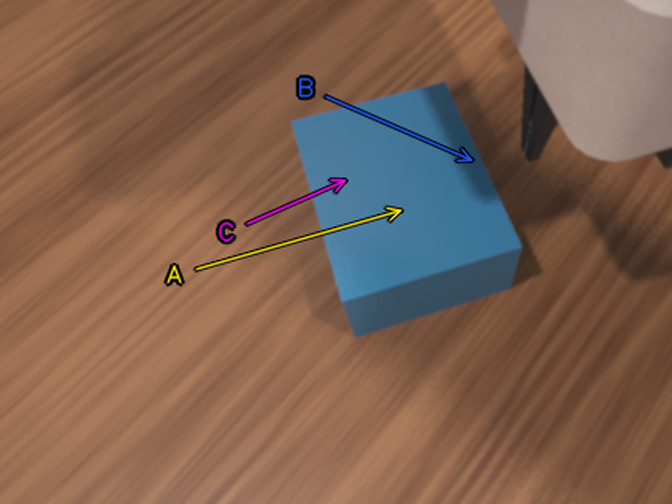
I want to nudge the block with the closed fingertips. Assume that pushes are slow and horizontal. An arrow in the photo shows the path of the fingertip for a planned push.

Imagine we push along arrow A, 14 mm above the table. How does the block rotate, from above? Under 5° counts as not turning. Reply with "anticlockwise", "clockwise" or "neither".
neither
